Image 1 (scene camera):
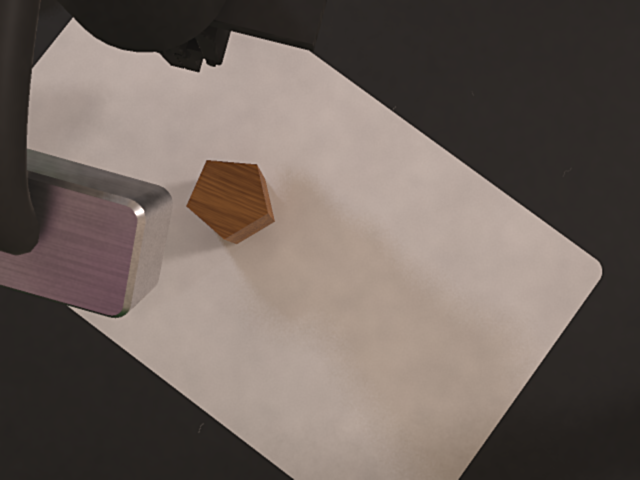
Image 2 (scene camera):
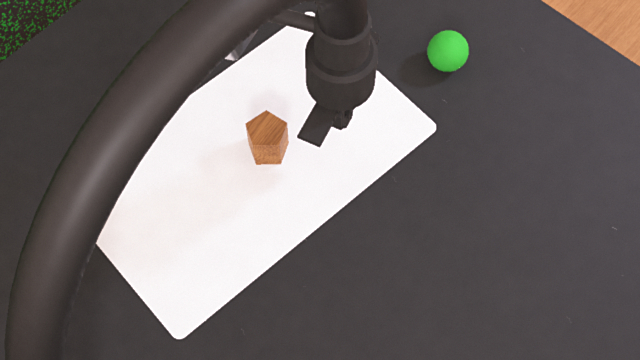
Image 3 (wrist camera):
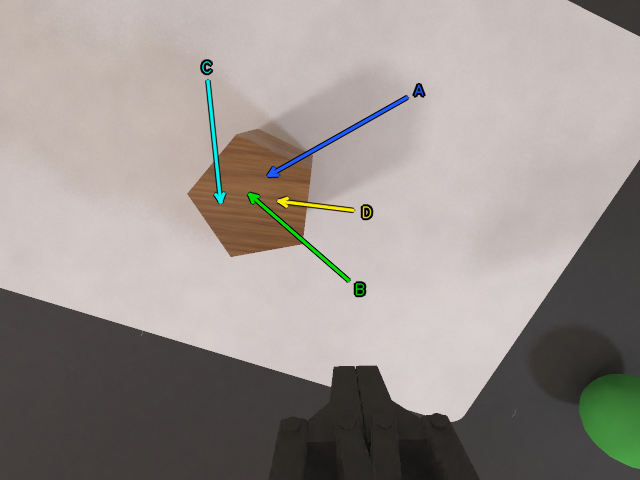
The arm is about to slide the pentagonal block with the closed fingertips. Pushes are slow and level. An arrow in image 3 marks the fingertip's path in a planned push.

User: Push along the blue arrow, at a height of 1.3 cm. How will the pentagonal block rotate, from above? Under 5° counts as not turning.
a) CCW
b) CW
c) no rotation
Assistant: c

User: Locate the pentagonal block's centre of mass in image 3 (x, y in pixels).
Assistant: [263, 189]
